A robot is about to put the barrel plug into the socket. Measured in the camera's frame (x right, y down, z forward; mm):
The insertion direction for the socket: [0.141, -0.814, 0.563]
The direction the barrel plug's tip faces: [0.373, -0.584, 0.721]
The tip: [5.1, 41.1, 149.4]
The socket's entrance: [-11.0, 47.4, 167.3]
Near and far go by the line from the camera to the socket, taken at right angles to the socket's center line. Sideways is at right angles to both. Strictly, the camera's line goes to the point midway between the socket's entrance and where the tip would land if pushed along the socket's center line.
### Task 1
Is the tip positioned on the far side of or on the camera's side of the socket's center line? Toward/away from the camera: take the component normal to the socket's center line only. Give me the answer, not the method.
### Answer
camera's side

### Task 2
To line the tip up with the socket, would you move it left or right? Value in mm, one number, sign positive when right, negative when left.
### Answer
-15.4

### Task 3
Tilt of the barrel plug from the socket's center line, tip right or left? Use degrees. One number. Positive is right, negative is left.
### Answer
+15

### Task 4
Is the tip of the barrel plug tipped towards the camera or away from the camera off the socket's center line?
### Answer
away
